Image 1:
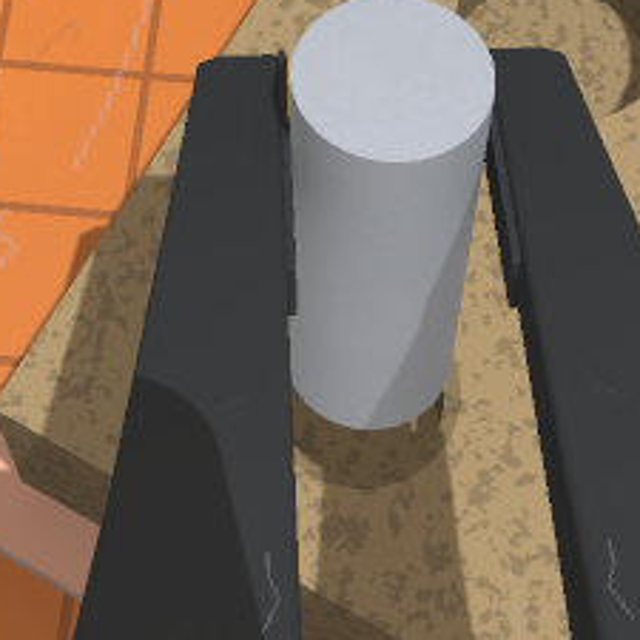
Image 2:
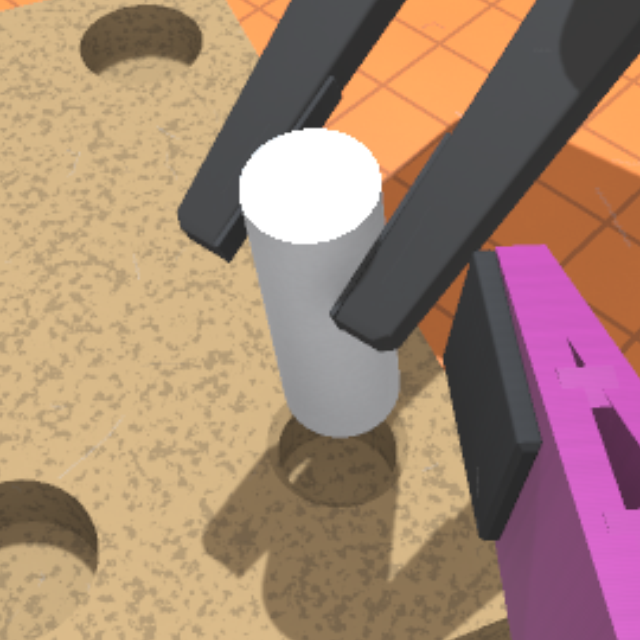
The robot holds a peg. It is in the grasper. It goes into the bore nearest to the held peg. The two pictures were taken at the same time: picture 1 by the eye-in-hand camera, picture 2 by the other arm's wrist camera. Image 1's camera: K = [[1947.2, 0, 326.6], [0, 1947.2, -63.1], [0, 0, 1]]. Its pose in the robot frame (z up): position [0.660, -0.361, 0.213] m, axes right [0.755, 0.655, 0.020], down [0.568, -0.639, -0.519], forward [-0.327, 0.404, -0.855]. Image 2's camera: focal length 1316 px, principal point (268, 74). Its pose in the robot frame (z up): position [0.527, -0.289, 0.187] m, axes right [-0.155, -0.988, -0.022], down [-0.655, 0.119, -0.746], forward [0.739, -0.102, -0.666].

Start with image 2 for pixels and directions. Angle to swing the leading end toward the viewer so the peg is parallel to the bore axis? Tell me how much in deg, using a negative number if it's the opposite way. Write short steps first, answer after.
If it were straight, the peg would be seen about 35° from end-on
It's seen about 29° from end-on
Its back end leans 35 - 29 = 6° toward the viewer, so its leading end points away from the viewer
Answer: 6

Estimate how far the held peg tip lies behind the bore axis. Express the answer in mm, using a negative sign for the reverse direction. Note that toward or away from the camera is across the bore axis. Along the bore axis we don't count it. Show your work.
Image 2: leading end at (341, 383), bore at (337, 443)
Image 1: leading end at (368, 351), bore at (361, 388)
Let g be the gap along the axis, d the offset away from image 2's camera, and s the offset to the right in image 2
s ≈ 0.3 mm
In image 2 it looks 7.5 mm out along the axis: 0.54 g + 0.84 d = 7.5
In image 1 it looks 3.3 mm out along the axis: 0.31 g - 0.69 d - 0.65 s = 3.3
Solving: g = 12.8 mm, d = 0.7 mm
Answer: 0.7
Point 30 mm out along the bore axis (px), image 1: (373, 273)
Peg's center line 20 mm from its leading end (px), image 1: (378, 238)
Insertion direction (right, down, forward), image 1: [-0.02, 0.52, 0.85]
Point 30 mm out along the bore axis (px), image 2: (340, 305)
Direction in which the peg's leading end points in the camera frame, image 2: [0.12, 0.67, 0.74]
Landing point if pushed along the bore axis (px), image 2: (340, 438)
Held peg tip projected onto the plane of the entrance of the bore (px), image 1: (363, 396)
